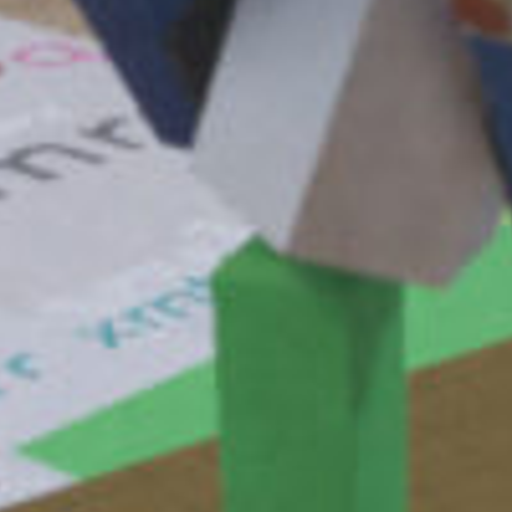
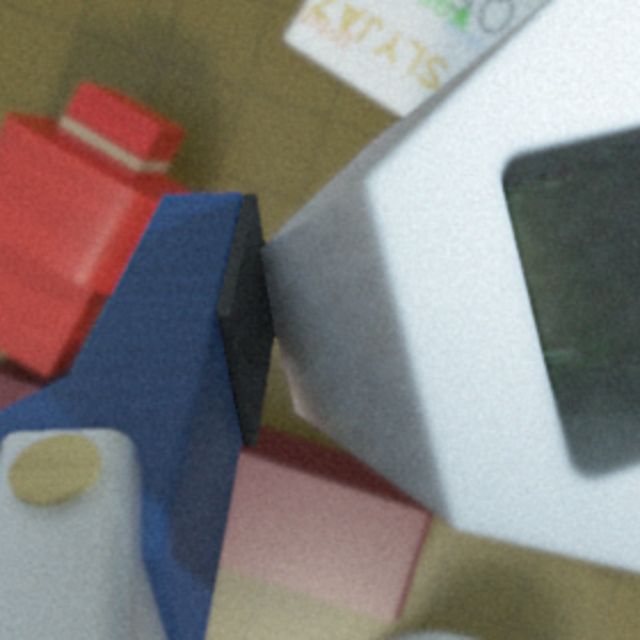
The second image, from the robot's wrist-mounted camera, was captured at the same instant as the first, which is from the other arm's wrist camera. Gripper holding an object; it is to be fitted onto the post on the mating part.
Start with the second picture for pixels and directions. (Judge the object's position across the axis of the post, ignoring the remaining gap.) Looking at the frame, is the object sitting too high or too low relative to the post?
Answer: Too low
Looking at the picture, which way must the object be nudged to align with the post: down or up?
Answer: Up
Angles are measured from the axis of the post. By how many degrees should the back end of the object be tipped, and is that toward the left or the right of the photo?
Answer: 18.3°, toward the left.
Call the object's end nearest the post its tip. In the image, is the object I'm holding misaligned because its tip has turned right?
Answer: No
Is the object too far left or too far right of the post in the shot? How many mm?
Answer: Right, 4.3 mm
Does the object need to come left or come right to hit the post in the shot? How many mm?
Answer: Left, 4.3 mm
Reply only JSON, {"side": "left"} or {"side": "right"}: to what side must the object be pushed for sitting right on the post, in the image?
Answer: {"side": "left"}
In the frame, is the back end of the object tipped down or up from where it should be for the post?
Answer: up
